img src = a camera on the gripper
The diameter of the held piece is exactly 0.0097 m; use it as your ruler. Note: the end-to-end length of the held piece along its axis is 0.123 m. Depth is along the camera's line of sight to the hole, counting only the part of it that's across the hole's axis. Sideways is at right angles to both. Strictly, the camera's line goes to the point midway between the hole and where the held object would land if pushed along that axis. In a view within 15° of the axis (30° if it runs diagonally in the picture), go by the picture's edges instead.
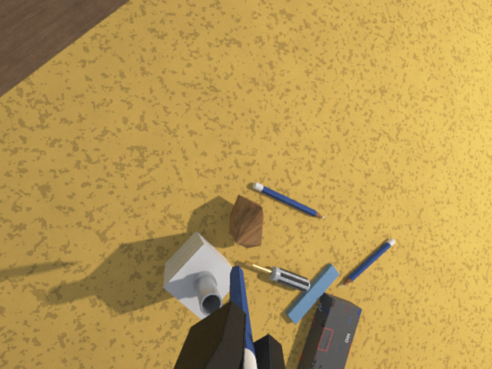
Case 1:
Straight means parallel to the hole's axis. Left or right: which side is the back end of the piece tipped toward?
Left
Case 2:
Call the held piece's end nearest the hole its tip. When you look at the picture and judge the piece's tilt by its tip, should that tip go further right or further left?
The tip should go further left.
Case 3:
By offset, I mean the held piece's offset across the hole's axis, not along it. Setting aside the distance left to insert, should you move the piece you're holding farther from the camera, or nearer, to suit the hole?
Farther
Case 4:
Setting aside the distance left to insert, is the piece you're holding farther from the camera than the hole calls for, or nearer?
Nearer
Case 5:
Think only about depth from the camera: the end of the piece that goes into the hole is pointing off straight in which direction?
Away from the camera
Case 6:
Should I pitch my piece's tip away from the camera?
No.
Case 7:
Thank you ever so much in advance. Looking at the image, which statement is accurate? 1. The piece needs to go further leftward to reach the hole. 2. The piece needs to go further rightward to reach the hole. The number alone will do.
1
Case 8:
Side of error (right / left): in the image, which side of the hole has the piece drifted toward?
Right
